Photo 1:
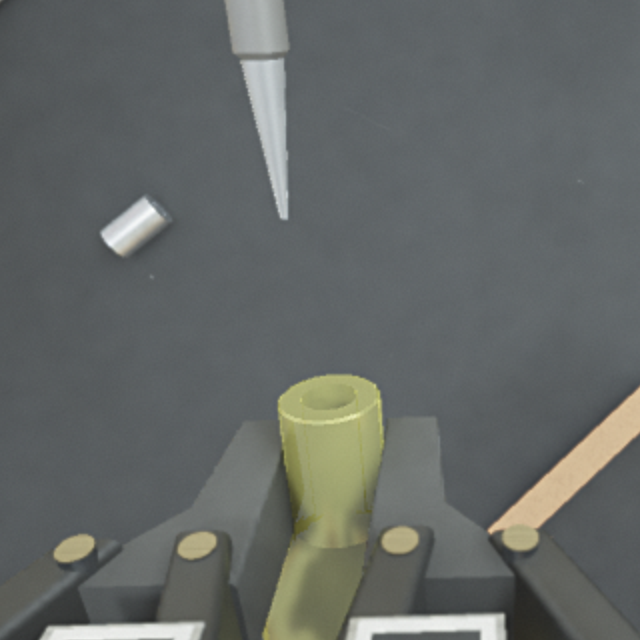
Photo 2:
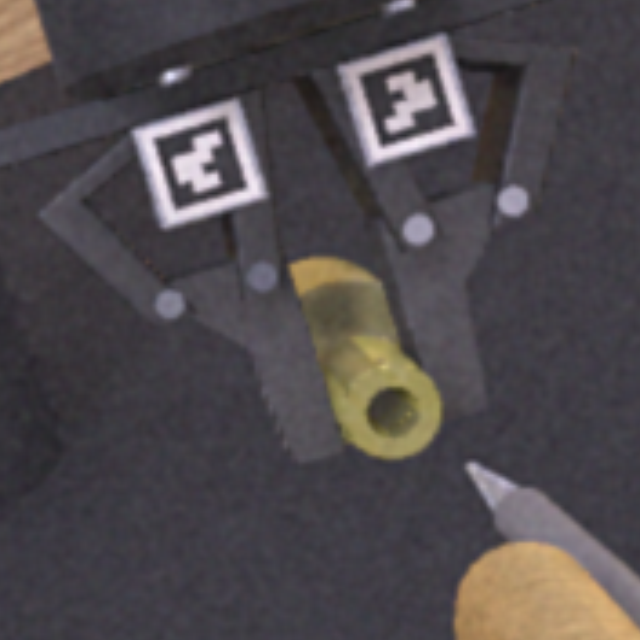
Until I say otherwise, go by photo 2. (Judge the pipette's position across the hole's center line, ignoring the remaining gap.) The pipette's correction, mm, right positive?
-4.5 mm
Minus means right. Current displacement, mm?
-4.5 mm
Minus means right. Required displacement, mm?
4.5 mm
